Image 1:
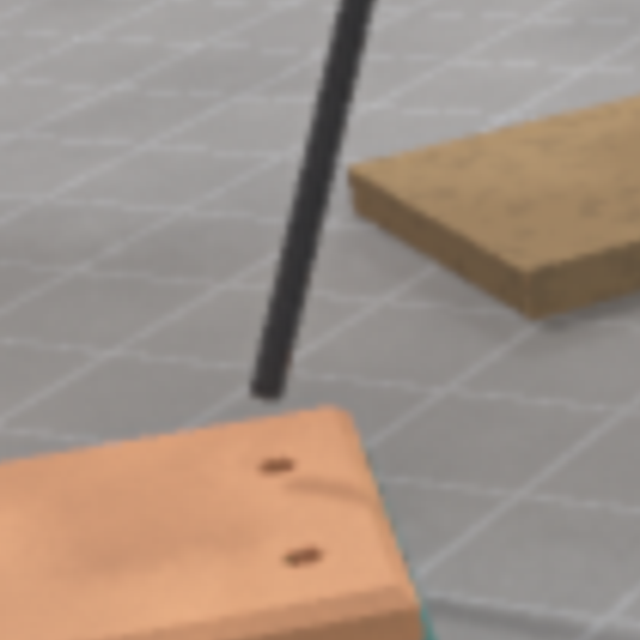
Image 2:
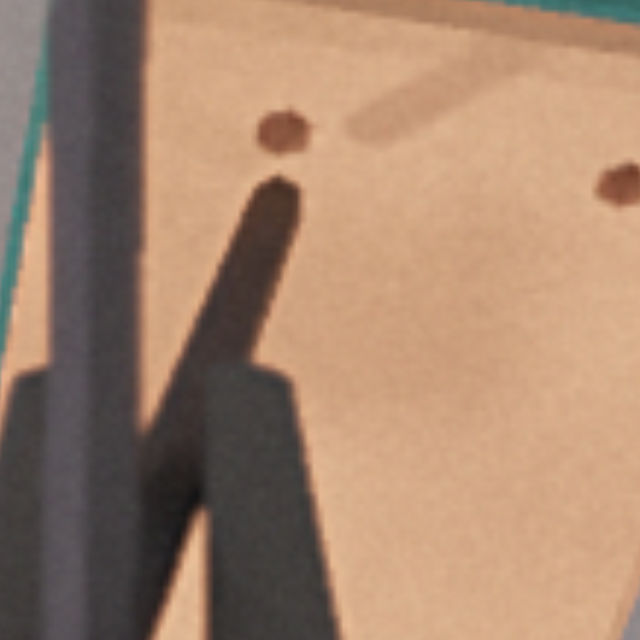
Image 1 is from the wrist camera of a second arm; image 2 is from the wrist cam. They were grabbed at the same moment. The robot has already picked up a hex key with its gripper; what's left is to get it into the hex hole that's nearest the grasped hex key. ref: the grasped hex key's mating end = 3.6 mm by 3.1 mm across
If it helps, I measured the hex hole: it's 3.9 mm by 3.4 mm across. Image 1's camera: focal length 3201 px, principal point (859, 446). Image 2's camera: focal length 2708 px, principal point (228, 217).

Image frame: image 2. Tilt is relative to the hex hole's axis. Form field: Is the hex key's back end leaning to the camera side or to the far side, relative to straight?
The back end leans 24° to the camera side.

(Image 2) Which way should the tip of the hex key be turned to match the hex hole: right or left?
Left
